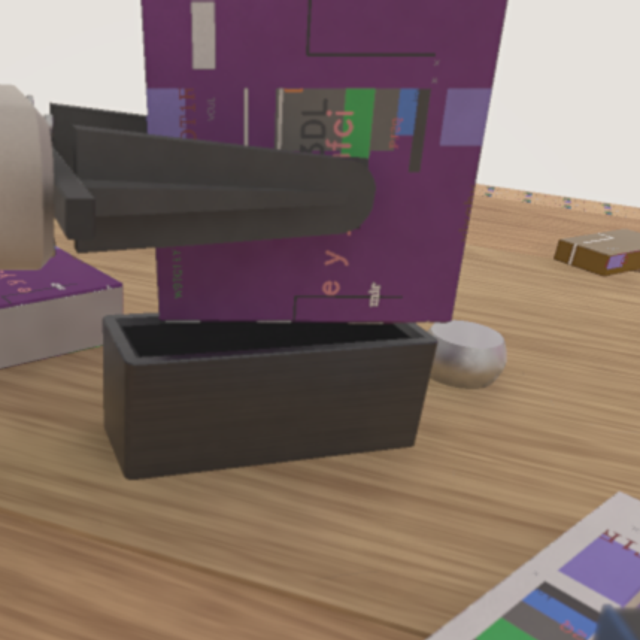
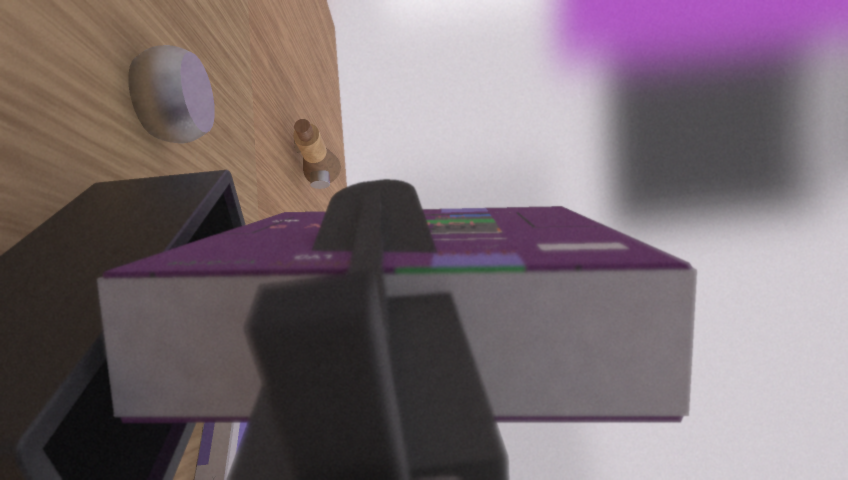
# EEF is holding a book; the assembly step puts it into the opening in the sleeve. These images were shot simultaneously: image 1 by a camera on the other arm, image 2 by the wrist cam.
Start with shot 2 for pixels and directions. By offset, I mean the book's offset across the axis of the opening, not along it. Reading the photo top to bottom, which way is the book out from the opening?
Toward the top
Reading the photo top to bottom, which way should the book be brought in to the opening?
Toward the bottom
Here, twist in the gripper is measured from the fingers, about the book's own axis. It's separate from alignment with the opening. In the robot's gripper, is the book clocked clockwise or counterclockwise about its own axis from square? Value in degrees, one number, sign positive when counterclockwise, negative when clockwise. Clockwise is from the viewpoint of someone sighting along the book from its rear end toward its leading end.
-20.3
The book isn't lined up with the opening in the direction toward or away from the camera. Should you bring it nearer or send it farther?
Nearer
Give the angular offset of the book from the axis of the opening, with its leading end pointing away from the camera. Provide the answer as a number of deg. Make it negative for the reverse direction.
3.2
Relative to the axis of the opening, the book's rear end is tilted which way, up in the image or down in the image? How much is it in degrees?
down, 4.9°
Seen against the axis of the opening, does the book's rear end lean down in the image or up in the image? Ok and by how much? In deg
down, 4.9°
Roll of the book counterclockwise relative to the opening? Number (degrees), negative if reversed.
-20.0
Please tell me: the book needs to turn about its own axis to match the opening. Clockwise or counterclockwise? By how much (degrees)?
counterclockwise, 20.0°
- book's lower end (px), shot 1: [302, 306]
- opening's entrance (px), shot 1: [272, 328]
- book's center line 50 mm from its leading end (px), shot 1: [312, 130]
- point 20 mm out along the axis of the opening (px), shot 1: [279, 262]
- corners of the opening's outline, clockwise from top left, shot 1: [122, 320], [378, 306], [417, 335], [141, 354]
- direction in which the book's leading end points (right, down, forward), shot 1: [0.00, 0.82, 0.57]
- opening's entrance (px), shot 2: [191, 322]
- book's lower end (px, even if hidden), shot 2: [225, 282]
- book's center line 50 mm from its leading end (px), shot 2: [443, 279]
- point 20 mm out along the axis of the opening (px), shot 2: [284, 313]
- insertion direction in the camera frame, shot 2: [-0.99, 0.10, -0.01]
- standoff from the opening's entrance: 5.2 mm
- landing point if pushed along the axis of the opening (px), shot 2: [202, 284]
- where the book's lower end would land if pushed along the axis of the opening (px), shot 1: [300, 322]
